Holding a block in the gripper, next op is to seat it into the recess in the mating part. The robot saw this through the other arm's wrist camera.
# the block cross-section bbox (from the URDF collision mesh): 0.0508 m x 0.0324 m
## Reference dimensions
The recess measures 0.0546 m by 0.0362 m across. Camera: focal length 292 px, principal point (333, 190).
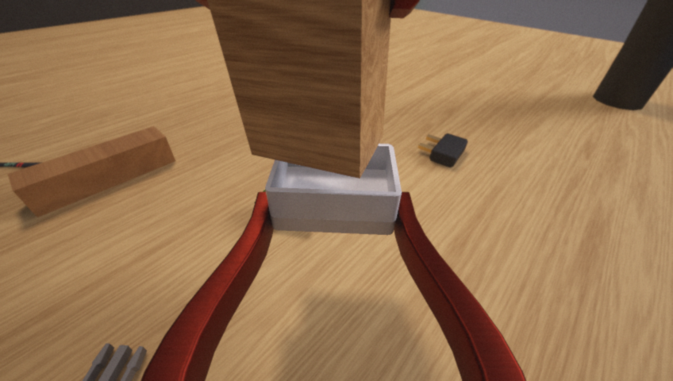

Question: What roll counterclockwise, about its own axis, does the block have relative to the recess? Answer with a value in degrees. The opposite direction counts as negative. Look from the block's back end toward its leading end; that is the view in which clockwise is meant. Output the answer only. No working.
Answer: -20

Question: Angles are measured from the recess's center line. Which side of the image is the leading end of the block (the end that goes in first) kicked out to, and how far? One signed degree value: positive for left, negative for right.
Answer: -3°

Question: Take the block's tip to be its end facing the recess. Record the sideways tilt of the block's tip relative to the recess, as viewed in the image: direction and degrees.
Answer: Right, 3°

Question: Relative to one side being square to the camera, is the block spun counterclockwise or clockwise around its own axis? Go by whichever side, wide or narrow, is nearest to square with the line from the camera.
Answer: Clockwise
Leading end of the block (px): (318, 145)
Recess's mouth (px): (334, 164)
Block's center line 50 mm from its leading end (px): (306, 21)
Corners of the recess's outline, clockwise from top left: (285, 142), (388, 146), (396, 191), (270, 187)
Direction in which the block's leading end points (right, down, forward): [0.05, 0.74, 0.67]
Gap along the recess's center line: 10.4 mm
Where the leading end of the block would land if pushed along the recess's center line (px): (319, 164)
